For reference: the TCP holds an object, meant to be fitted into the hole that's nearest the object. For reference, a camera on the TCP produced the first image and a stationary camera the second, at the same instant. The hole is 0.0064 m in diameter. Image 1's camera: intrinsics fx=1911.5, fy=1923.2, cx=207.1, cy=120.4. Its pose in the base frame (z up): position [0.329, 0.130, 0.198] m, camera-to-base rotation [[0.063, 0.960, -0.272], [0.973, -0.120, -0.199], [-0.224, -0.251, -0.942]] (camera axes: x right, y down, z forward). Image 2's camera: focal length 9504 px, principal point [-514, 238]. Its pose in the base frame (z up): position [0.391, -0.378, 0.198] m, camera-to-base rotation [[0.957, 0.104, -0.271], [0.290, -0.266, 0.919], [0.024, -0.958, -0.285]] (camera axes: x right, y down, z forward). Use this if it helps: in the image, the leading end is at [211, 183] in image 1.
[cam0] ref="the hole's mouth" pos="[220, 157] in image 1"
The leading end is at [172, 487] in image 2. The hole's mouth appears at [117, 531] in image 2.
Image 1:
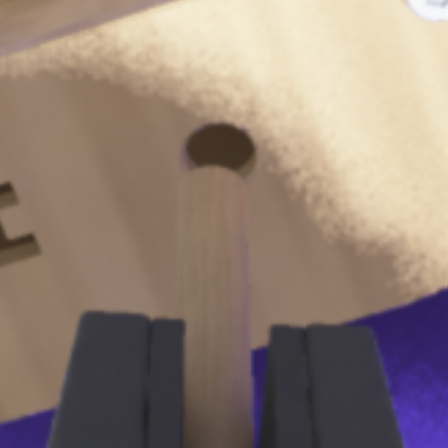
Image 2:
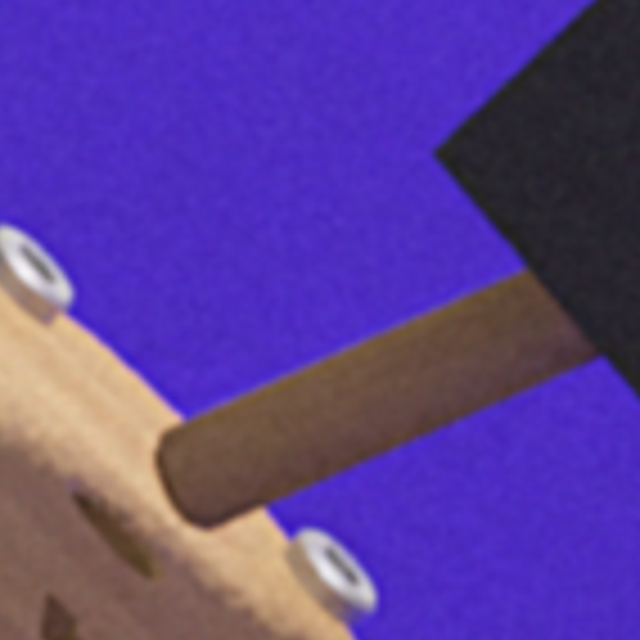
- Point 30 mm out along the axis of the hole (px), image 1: [223, 347]
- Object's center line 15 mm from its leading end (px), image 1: [212, 318]
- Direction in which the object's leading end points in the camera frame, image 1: [-0.01, -0.70, 0.71]
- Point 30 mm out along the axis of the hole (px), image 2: [524, 161]
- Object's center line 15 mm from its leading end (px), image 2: [422, 376]
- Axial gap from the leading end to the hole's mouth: 4.1 mm
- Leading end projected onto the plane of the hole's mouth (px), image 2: [117, 537]
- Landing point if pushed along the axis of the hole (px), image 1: [211, 161]
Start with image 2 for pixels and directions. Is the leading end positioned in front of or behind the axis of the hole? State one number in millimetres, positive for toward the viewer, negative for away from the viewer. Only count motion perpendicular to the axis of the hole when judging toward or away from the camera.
0.9
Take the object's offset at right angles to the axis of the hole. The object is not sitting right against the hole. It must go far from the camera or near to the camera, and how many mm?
Far from the camera, by 0.9 mm.
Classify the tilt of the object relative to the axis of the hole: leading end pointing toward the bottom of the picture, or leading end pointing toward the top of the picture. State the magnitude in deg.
Up, 18°
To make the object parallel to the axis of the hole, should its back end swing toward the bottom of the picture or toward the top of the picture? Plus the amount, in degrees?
Up, 18°
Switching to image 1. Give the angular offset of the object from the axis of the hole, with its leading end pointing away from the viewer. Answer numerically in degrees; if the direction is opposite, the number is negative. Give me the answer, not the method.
-18
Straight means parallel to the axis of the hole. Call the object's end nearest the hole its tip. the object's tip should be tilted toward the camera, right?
no
